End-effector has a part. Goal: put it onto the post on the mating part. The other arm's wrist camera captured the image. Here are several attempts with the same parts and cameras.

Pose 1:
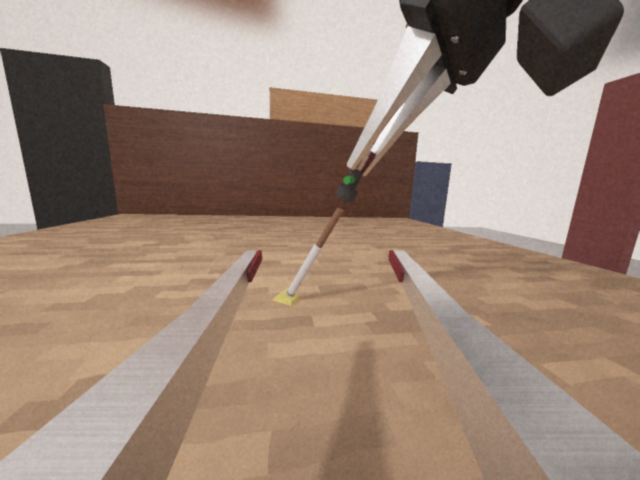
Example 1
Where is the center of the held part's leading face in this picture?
(344, 197)

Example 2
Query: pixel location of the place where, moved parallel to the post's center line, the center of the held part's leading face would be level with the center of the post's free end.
(338, 207)

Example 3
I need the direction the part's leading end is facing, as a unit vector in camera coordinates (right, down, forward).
[-0.40, 0.82, 0.41]

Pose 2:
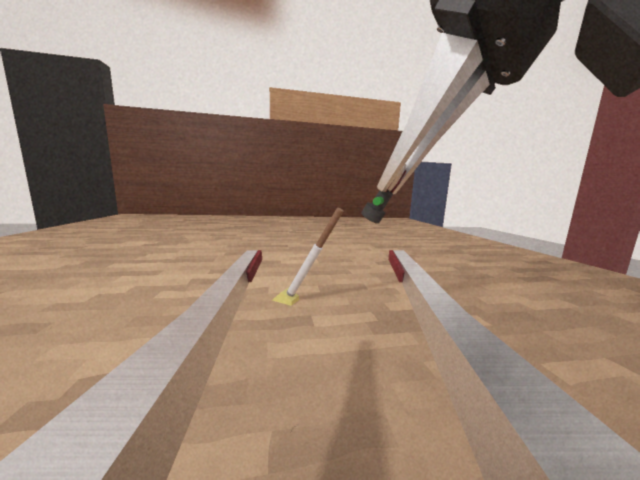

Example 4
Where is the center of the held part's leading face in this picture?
(370, 217)

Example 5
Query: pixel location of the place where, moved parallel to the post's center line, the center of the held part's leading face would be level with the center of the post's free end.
(363, 228)

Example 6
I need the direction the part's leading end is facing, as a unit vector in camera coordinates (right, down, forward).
[-0.45, 0.80, 0.41]

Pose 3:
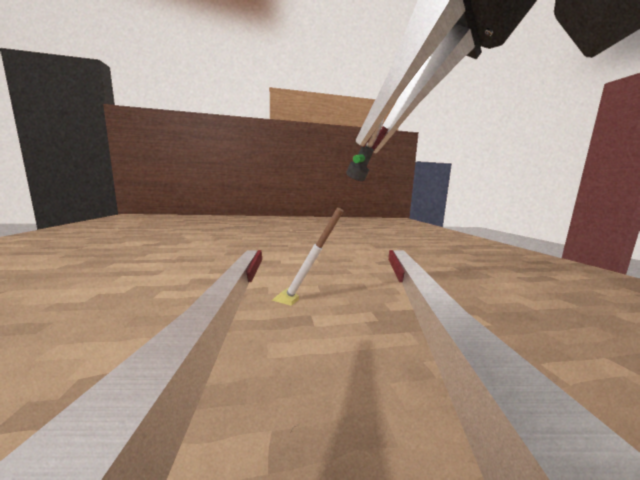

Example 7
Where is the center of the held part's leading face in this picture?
(355, 176)

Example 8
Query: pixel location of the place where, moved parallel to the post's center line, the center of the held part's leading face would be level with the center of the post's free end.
(337, 207)

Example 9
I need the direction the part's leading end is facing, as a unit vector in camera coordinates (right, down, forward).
[-0.33, 0.77, 0.54]

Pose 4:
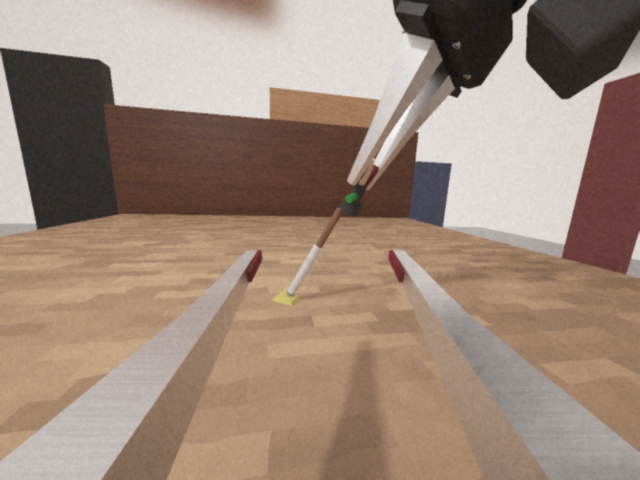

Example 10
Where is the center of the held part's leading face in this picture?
(349, 211)

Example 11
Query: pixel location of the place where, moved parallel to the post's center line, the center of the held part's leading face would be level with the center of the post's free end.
(346, 214)

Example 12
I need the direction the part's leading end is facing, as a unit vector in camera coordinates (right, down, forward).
[-0.31, 0.75, 0.59]

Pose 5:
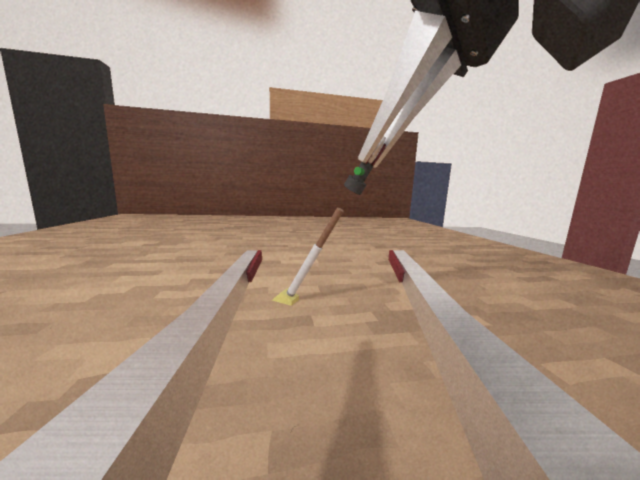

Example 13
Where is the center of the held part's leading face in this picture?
(352, 189)

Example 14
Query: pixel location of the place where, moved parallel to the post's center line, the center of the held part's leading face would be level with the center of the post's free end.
(340, 209)

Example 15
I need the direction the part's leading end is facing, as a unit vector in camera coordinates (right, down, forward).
[-0.48, 0.80, 0.38]

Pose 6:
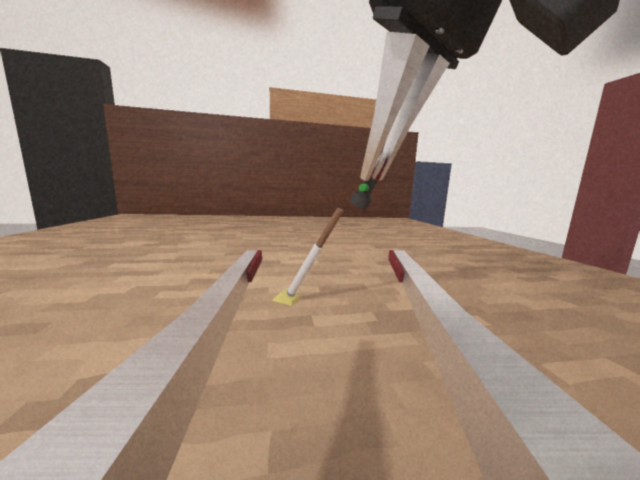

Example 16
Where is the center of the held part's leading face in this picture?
(358, 205)

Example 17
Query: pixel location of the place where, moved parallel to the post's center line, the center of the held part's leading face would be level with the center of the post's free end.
(351, 215)

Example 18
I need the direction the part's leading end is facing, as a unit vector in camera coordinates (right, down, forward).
[-0.41, 0.84, 0.36]

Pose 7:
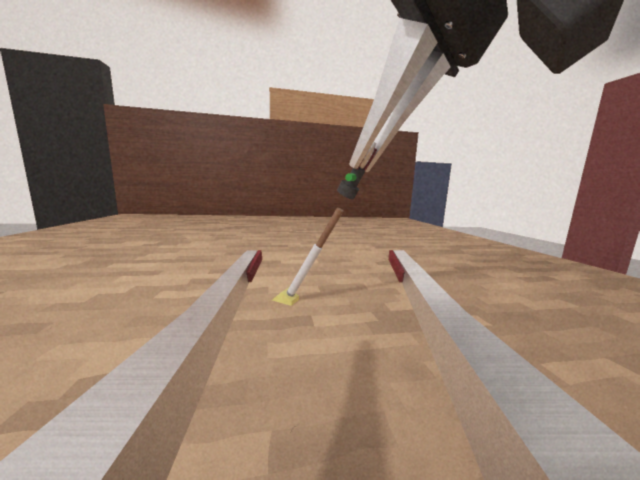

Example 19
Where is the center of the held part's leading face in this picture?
(345, 194)

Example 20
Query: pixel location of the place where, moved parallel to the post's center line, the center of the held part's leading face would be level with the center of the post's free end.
(338, 207)

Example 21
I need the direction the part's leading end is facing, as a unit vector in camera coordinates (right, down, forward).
[-0.44, 0.79, 0.43]

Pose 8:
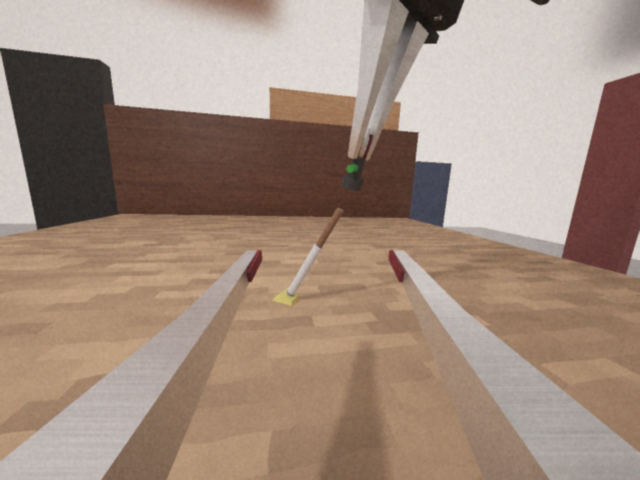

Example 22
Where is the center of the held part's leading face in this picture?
(351, 187)

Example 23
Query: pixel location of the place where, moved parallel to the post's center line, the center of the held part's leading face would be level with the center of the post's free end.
(338, 208)

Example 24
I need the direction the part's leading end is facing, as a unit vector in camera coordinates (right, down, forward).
[-0.23, 0.88, 0.42]
